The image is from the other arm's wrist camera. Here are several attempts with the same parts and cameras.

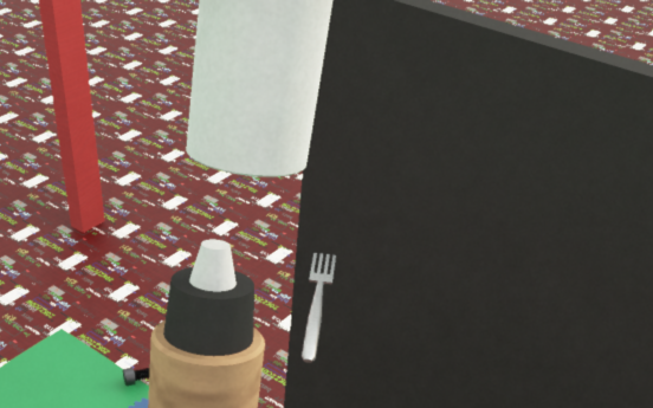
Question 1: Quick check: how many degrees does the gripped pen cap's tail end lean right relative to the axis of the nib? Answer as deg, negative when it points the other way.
2
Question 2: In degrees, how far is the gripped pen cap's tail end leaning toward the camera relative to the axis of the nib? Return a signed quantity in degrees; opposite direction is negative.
2
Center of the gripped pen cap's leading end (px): (246, 158)

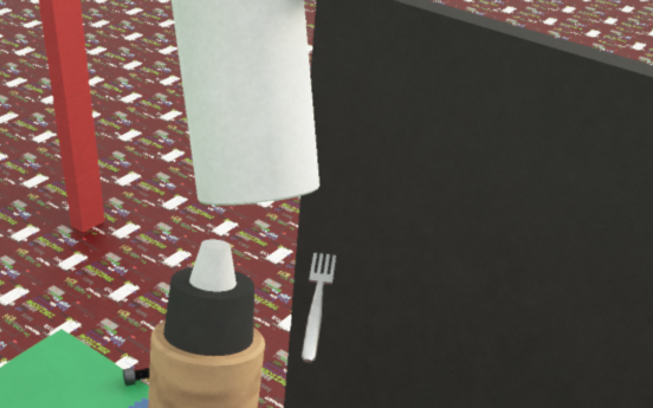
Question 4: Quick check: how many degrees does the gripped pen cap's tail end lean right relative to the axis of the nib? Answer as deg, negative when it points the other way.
-12
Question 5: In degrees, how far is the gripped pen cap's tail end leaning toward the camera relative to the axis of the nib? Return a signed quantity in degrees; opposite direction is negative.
-8
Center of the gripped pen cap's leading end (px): (258, 193)

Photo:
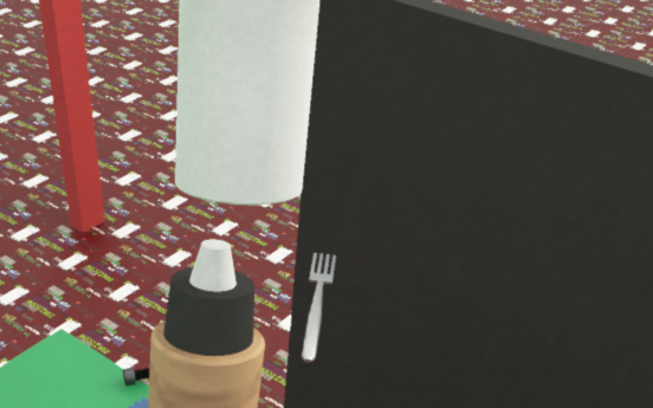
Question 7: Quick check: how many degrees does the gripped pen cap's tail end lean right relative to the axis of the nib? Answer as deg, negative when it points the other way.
-2
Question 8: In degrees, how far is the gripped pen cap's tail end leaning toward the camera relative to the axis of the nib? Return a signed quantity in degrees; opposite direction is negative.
-1
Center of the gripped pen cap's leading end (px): (238, 187)

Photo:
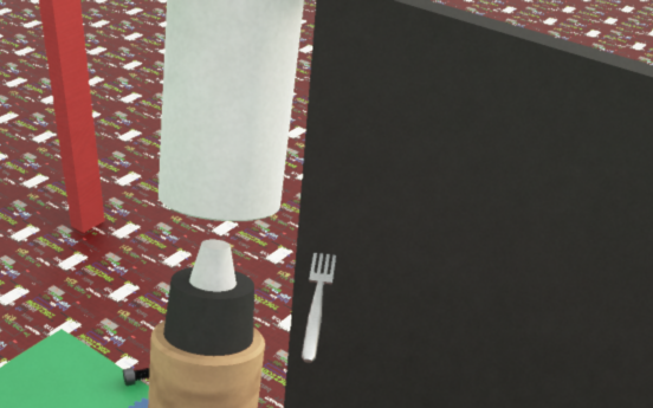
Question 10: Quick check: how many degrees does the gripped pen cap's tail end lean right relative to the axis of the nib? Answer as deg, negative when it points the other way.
0
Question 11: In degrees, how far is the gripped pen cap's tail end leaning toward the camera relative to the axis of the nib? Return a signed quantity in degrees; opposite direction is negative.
0
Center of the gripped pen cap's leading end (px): (219, 202)

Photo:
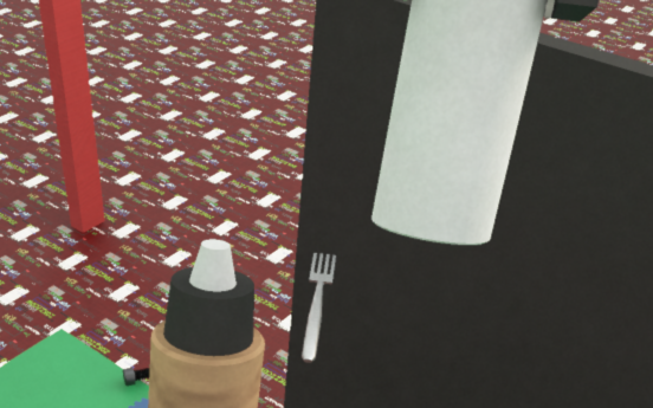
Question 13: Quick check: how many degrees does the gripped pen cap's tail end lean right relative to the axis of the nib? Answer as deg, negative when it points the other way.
1
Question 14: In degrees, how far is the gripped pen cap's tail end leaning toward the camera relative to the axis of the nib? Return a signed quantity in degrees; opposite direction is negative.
-6
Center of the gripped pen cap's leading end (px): (429, 229)

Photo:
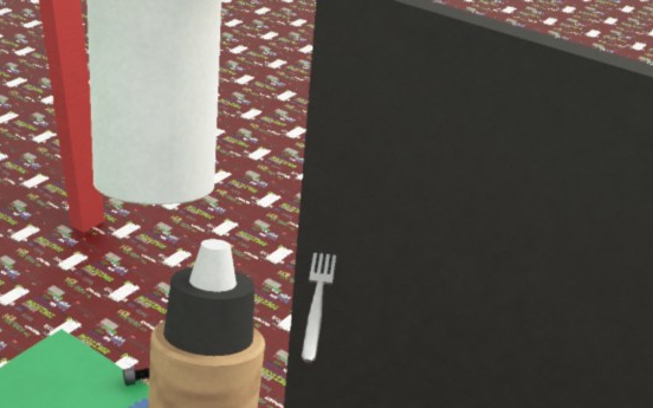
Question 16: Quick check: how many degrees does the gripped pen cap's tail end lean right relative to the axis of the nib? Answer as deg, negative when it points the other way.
-2
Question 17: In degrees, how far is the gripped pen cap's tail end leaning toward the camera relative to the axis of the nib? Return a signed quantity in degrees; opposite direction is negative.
2
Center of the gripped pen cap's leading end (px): (154, 185)

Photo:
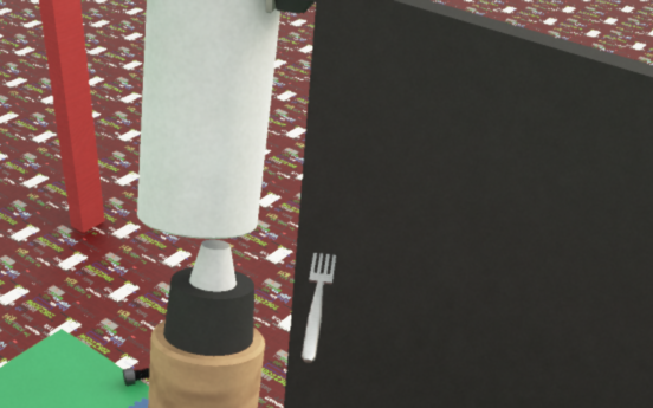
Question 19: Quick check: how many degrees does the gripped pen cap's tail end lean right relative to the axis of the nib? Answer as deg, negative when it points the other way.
0
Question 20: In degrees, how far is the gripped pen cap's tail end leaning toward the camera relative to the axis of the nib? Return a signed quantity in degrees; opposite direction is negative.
-2
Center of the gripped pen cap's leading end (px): (197, 220)

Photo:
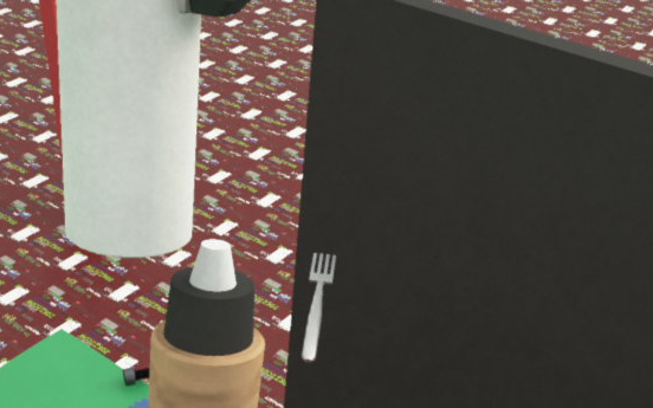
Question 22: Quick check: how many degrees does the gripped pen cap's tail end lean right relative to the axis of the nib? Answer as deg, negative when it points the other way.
-1
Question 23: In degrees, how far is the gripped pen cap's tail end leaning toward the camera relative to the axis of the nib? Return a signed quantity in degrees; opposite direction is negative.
3
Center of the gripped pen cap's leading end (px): (129, 233)
